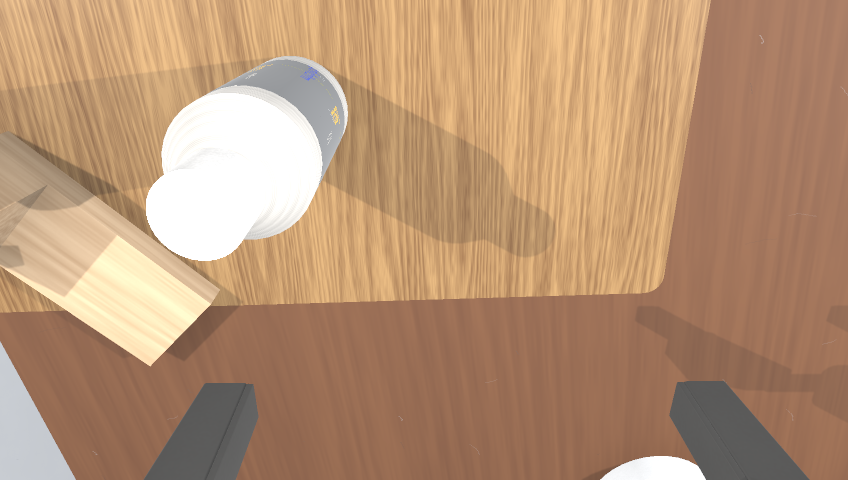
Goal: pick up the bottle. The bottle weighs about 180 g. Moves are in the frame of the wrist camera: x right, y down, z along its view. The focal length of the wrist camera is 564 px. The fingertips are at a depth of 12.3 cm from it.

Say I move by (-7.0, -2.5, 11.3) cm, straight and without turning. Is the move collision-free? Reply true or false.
true

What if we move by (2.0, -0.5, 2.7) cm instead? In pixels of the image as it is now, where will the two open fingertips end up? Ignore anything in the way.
(361, 351) and (702, 350)

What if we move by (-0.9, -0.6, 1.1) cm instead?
(230, 363) and (613, 362)

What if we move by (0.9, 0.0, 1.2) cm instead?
(310, 385) and (687, 383)

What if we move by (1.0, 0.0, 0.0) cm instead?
(300, 399) and (715, 398)

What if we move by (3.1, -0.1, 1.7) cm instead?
(401, 376) and (764, 375)

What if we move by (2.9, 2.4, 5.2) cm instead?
(399, 428) and (692, 427)

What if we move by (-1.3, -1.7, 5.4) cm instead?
(265, 298) and (555, 297)

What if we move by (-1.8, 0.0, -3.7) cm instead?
(68, 467) and (660, 464)
